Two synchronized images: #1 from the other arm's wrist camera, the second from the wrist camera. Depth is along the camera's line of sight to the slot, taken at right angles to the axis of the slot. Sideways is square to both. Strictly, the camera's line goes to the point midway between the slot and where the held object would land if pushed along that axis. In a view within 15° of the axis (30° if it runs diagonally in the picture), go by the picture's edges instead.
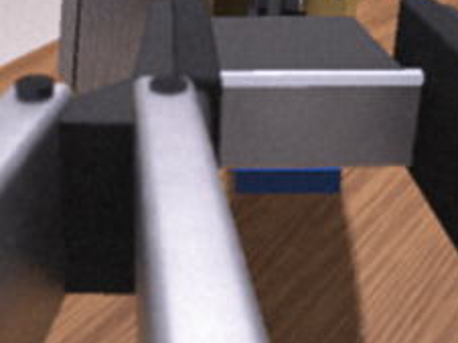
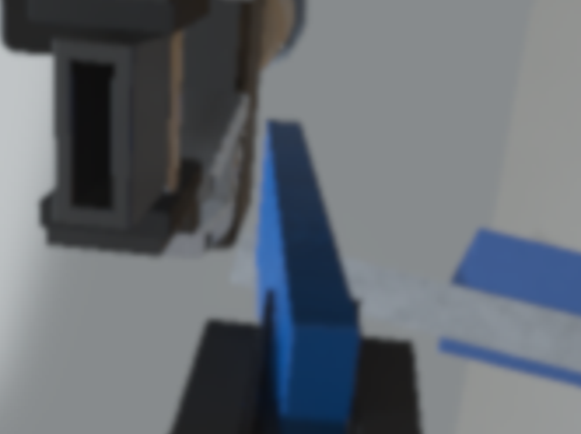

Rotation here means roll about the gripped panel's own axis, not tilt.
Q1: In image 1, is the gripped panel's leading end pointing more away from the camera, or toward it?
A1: toward
